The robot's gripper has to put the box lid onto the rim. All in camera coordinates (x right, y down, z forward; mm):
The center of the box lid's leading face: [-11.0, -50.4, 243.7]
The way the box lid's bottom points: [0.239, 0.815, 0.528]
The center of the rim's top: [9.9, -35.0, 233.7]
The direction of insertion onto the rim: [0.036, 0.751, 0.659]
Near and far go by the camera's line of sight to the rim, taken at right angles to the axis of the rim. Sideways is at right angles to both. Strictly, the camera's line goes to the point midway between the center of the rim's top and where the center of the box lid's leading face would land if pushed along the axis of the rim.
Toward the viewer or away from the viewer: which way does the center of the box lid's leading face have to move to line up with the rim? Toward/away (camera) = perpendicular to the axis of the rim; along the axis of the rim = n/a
Toward
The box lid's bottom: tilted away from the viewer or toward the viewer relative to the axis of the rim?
Toward
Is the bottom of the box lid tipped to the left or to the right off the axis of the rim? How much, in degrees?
11.6° right
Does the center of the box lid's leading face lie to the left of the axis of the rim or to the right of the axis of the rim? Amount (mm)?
20.2 mm left
